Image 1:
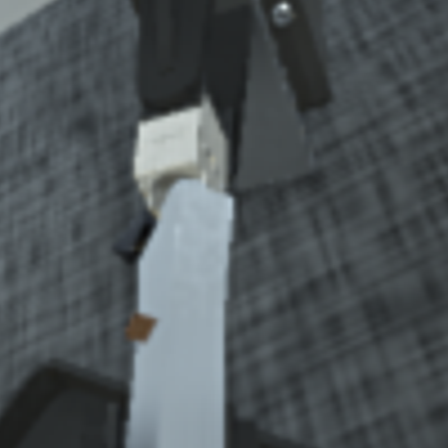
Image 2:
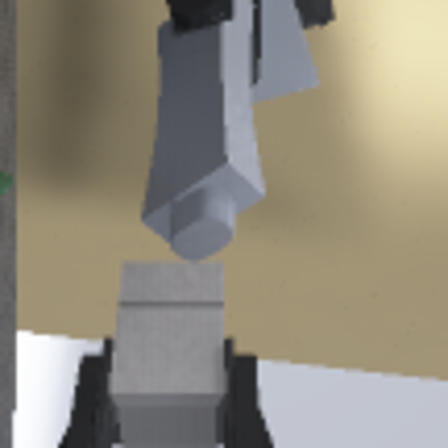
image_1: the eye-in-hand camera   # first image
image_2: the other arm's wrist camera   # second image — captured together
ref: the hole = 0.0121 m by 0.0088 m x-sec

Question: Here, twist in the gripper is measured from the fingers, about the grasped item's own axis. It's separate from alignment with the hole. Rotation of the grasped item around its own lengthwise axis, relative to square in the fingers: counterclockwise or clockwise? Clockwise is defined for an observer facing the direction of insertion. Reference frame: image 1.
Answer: Clockwise

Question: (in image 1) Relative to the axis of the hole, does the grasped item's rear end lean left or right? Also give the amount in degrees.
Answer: 0°

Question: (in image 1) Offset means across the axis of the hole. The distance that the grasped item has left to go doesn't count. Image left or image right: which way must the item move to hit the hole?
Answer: Image left

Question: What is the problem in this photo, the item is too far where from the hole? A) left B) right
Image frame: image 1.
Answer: B

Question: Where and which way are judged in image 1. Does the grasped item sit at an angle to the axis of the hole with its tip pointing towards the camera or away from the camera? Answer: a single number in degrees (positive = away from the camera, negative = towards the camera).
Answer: 0

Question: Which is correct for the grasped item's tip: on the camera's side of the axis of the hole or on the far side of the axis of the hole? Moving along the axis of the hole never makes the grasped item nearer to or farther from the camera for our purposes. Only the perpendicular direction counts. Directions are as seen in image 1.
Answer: Camera's side

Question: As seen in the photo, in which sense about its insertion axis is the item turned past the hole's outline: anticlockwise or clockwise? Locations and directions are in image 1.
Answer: clockwise

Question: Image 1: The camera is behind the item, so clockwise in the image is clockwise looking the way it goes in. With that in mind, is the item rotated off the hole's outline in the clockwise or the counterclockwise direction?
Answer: It's rotated off in the clockwise direction.
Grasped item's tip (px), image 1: [187, 202]
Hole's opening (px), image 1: [179, 199]
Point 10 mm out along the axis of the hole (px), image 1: [176, 238]
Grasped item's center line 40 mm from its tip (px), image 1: [174, 394]
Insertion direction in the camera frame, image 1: [0.05, -0.69, 0.72]
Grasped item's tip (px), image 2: [201, 240]
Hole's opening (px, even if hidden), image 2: [174, 287]
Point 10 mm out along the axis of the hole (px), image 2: [176, 238]
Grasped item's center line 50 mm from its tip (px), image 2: [204, 53]
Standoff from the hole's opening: 7 mm
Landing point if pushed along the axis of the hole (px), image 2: [201, 272]
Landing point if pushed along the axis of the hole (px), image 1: [188, 177]

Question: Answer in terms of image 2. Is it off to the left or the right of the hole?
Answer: right

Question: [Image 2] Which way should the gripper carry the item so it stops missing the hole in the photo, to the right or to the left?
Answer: It should carry it to the left.
